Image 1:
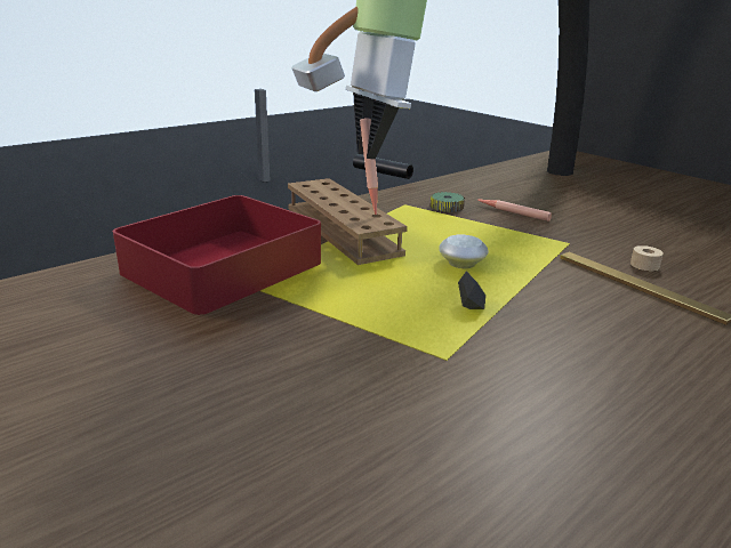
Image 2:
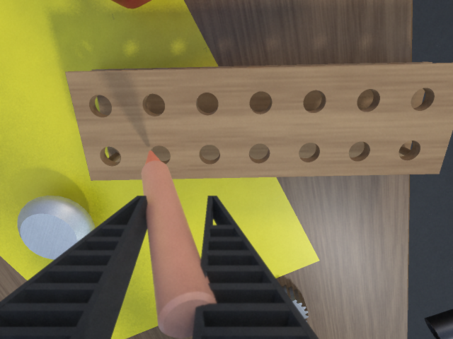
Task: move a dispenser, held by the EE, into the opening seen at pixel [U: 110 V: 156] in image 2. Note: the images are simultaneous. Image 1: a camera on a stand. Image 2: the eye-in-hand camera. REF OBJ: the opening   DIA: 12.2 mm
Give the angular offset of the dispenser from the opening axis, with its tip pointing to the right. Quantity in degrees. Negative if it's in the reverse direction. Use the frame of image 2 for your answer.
-19
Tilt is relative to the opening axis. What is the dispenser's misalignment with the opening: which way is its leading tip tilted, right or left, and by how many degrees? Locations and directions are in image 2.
Left, 19 degrees
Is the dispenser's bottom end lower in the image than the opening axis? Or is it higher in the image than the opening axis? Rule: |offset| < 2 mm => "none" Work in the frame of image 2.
higher
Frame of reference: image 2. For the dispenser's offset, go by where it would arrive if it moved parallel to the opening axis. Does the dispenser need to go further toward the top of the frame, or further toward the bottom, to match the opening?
Further toward the bottom
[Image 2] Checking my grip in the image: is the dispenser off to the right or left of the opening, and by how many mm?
Right, 24.8 mm
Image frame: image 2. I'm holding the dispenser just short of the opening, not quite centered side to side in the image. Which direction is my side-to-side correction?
Leftward.
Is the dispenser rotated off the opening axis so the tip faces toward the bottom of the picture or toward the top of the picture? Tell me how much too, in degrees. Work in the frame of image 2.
0°
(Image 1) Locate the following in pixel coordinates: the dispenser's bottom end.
[375, 214]
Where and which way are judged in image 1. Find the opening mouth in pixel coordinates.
[388, 223]
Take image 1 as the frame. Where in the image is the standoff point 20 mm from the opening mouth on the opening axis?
[389, 207]
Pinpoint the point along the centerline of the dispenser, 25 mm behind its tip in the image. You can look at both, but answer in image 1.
[373, 193]
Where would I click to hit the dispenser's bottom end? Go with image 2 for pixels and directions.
[150, 152]
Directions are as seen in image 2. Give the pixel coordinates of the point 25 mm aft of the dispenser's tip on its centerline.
[154, 168]
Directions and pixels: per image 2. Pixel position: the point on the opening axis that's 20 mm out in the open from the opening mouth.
[94, 169]
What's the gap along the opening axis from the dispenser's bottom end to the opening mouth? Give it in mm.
3.7 mm
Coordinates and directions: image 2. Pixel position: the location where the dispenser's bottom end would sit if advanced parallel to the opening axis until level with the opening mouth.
[152, 150]
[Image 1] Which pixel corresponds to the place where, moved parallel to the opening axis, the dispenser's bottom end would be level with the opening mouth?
[375, 217]
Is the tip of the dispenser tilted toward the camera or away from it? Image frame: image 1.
toward
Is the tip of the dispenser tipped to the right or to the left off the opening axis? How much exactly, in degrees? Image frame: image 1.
9° right
